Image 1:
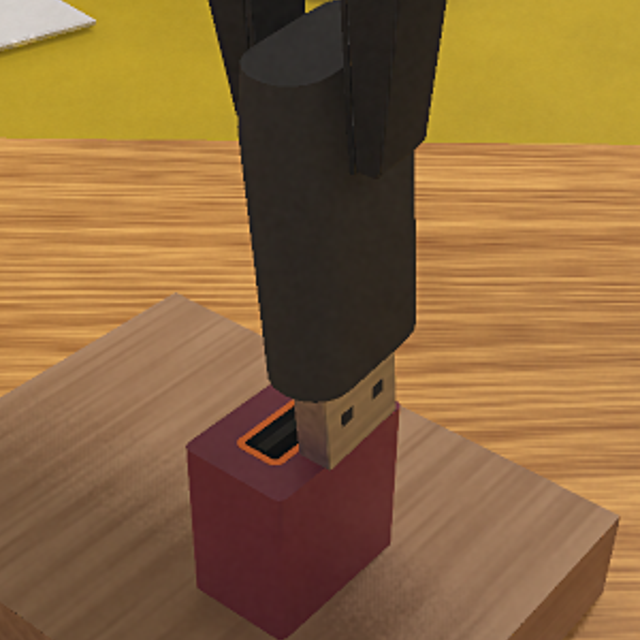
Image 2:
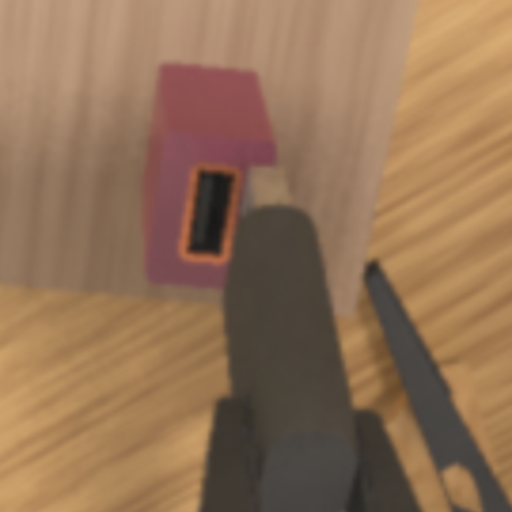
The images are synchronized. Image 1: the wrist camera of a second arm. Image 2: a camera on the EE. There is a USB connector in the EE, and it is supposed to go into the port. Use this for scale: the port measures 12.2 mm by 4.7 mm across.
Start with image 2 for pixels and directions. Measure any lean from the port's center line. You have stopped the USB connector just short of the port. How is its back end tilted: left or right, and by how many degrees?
Left, 2.0°
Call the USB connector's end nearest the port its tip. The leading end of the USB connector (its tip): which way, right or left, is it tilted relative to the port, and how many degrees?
Right, 2.0°
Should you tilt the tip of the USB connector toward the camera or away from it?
away
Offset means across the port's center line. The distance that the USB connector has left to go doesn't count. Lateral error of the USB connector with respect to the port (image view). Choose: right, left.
Right
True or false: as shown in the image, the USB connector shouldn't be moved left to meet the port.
False
